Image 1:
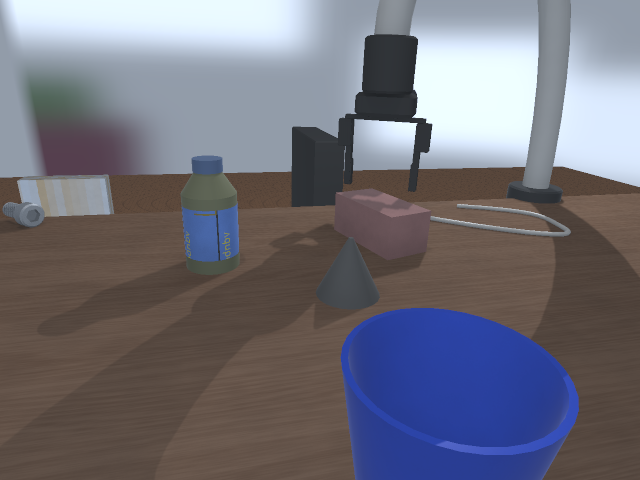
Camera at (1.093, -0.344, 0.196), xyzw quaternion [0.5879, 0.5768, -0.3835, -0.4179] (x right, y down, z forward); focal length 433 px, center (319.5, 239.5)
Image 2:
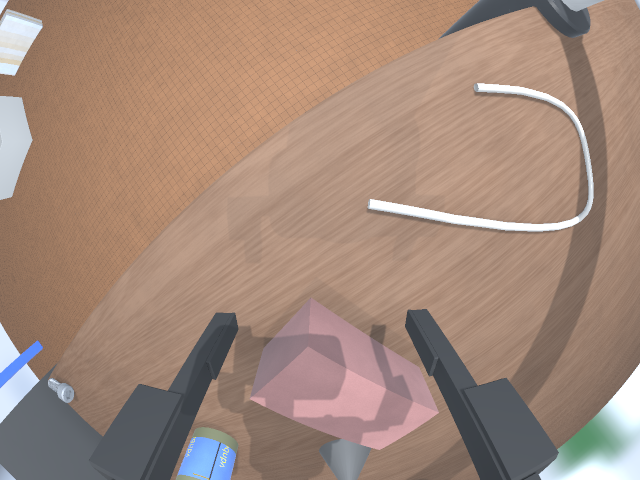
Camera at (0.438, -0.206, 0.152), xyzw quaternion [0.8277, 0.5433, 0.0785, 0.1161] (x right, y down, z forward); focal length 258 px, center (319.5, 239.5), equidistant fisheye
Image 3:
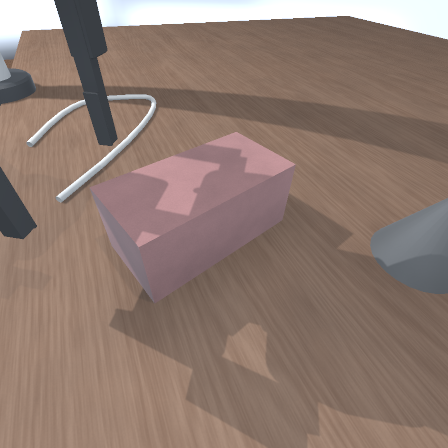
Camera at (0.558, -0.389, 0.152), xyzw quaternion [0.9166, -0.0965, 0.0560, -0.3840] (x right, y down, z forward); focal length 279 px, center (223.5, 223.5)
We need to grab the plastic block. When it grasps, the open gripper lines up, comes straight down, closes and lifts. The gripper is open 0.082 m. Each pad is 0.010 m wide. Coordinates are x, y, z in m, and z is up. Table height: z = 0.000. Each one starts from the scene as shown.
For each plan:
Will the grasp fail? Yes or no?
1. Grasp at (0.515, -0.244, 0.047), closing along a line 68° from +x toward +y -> Yes
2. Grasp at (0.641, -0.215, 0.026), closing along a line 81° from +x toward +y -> Yes
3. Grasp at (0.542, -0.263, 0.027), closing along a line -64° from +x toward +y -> No
